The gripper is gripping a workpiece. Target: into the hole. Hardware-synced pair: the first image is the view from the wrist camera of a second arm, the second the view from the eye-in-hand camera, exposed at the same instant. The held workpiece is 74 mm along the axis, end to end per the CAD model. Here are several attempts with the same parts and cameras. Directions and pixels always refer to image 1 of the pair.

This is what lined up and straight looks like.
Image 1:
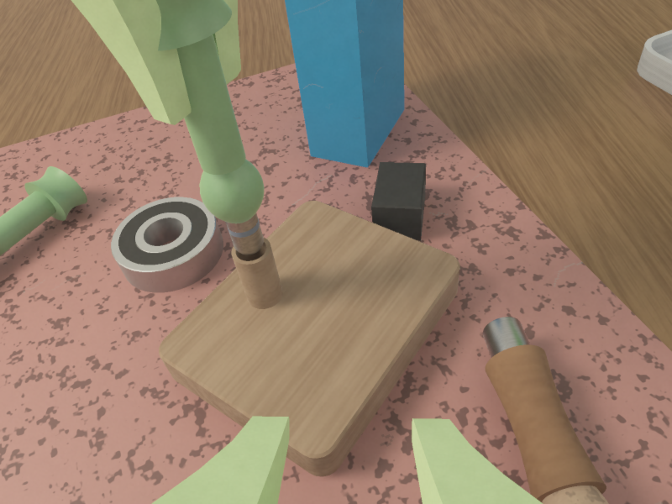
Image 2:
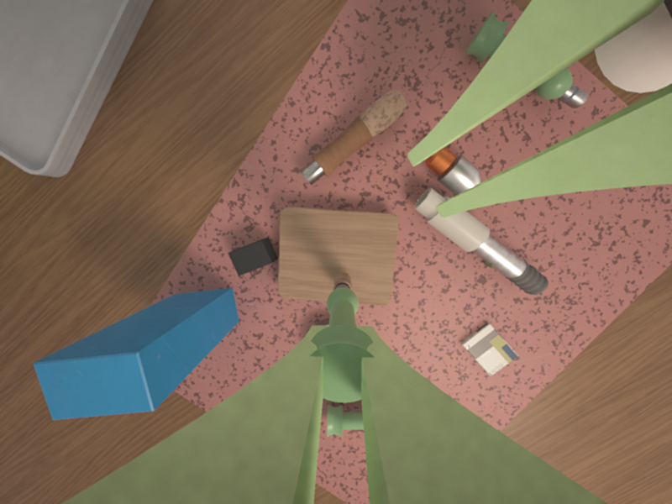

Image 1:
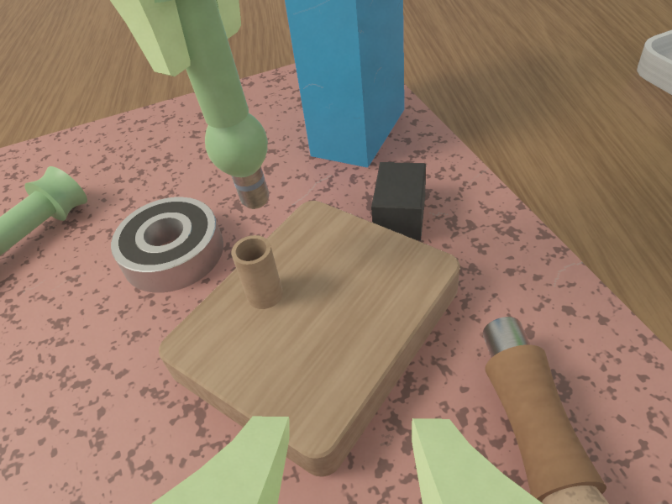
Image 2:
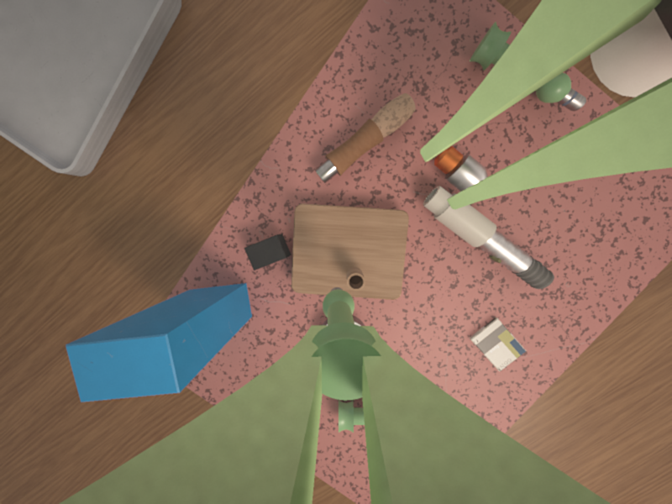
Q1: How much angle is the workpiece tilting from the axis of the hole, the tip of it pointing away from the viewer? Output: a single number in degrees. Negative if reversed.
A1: 2.4
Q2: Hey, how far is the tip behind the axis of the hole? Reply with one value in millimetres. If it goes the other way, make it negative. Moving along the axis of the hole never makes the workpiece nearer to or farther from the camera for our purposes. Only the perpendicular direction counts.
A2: 11.4
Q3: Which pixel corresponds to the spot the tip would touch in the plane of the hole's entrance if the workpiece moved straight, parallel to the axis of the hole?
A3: [261, 218]
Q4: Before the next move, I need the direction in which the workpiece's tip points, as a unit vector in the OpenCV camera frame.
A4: [0.13, 0.64, 0.76]

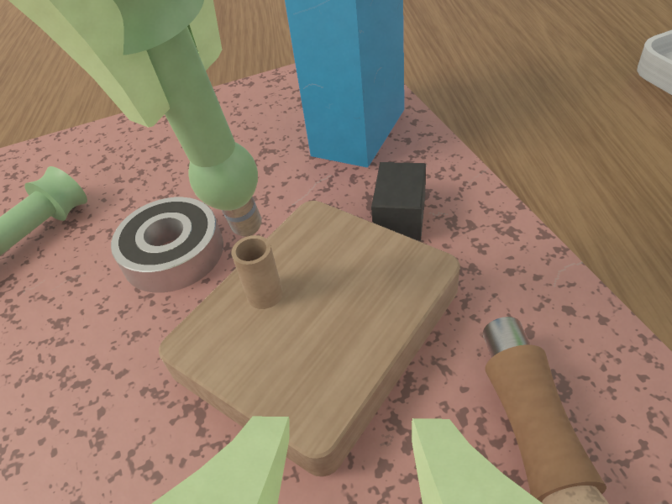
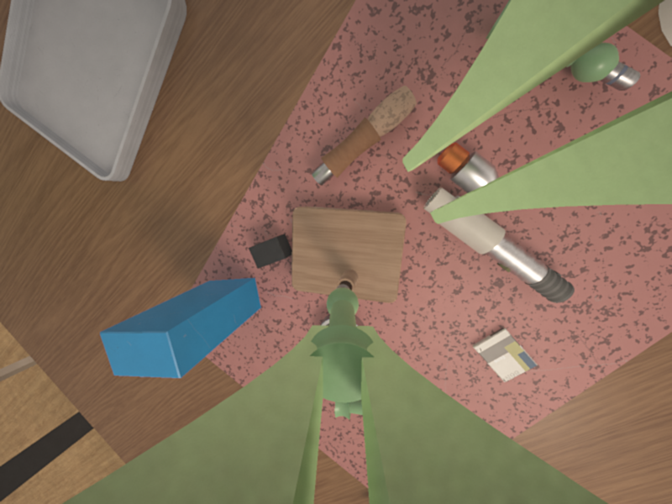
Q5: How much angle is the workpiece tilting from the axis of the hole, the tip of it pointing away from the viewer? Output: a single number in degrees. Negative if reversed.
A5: 9.2
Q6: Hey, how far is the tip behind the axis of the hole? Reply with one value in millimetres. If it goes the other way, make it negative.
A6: -1.3
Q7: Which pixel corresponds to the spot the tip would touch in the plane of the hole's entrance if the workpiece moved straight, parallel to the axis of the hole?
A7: [255, 251]
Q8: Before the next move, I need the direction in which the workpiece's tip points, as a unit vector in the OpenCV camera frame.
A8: [0.14, 0.53, 0.83]
